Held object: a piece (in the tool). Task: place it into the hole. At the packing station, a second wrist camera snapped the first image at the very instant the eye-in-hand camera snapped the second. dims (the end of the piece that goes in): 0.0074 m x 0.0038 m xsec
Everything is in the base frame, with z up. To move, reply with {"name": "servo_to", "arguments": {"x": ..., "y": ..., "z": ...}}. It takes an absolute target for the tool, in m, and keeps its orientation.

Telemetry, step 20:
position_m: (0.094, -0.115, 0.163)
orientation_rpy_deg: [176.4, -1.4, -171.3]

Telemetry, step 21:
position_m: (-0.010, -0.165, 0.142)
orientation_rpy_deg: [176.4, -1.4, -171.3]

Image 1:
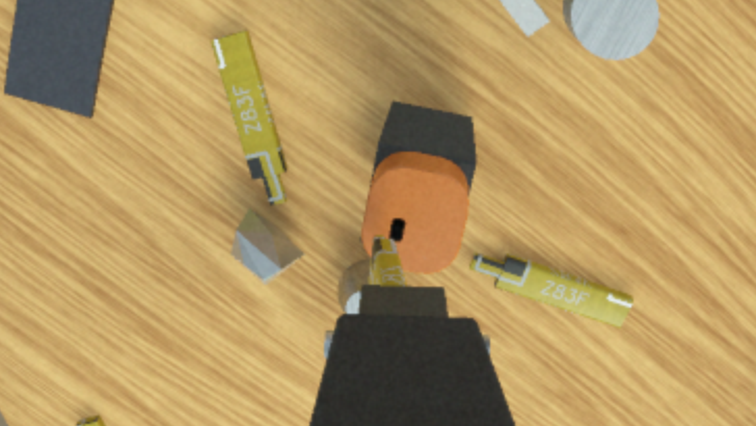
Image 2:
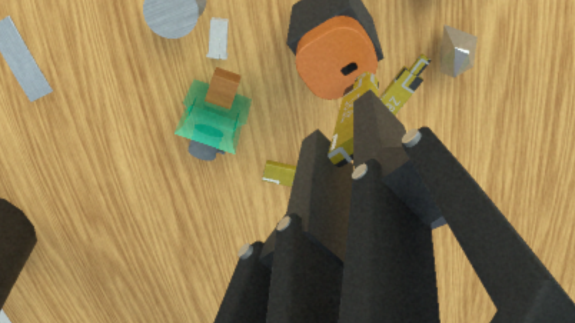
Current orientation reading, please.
[176.4, -1.4, -171.3]

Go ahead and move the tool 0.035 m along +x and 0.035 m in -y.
{"name": "servo_to", "arguments": {"x": 0.025, "y": -0.200, "z": 0.142}}
